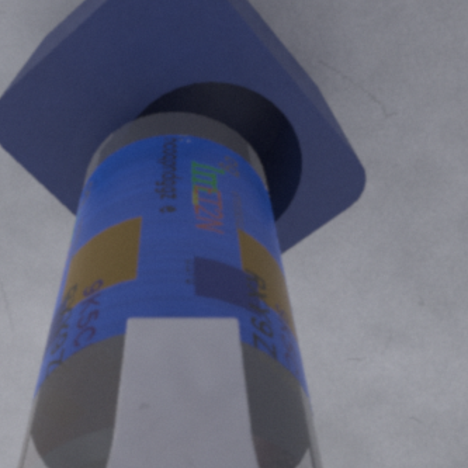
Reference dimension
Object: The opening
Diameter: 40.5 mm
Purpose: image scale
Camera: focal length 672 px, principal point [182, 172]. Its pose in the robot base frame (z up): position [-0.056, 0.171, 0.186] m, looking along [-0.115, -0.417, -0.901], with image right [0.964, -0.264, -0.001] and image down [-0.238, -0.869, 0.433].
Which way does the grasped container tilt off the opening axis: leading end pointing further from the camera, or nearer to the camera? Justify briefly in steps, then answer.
If it were straight, the grasped container would be seen about 27° from end-on
It's seen about 32° from end-on
Its back end leans 32 - 27 = 5° further from the camera, so its leading end points nearer to the camera
Answer: nearer
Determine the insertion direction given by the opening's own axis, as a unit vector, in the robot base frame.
[0.00, 0.00, -1.00]
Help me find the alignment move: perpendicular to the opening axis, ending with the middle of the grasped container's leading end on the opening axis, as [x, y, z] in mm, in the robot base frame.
[8.2, 0.8, 0.0]
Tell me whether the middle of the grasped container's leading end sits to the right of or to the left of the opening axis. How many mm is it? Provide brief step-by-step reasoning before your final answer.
Leading end at [175, 188], opening at [210, 169]
Gap along the axis ≈ 3.6 mm
Pushed straight in, it lands at [175, 181]
Its miss has a component of 35.3 px to the left
Scale that way ≈ 4.51 px/mm
Offset = 35.3 / 4.51 = 7.8 mm
Answer: left, 7.8 mm
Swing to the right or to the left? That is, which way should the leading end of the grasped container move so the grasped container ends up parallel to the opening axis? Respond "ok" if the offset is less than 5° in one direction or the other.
ok
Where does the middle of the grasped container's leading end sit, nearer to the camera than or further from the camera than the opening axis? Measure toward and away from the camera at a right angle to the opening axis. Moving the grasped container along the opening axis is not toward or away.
further
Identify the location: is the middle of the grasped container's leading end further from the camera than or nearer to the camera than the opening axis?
further
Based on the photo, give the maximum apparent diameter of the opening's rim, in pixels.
183 px
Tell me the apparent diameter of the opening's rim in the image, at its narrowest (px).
164 px
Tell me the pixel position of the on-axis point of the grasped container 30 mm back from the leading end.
[174, 278]
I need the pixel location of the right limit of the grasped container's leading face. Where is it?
[255, 186]
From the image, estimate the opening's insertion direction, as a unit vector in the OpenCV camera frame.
[0.00, -0.43, 0.90]
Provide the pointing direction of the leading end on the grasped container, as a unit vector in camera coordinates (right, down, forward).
[0.00, -0.52, 0.86]
